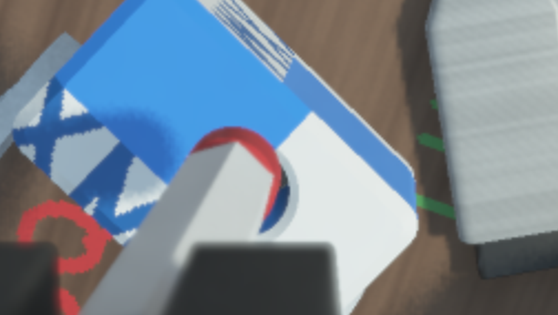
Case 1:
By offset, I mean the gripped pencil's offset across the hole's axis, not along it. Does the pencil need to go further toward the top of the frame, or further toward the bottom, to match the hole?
Further toward the bottom

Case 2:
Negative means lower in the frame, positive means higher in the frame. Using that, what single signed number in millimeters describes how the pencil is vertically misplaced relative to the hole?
+4.9 mm
